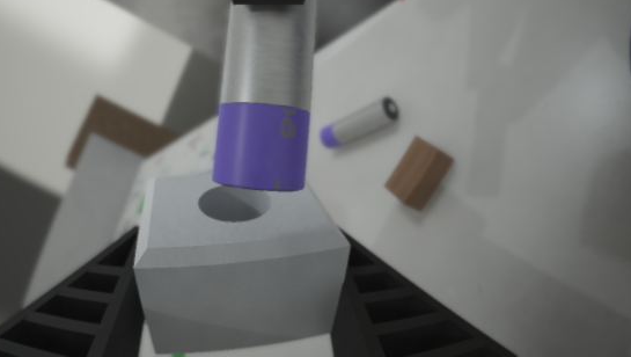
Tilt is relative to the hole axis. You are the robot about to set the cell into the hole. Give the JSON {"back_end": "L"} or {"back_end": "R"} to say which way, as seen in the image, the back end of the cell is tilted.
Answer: {"back_end": "R"}

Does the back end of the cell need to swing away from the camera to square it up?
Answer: No

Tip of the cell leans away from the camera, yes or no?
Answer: No

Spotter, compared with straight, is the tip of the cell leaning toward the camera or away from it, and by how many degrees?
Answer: Toward the camera, 24°

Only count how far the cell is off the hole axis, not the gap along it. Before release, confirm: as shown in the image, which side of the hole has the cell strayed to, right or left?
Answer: Right

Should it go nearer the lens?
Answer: No
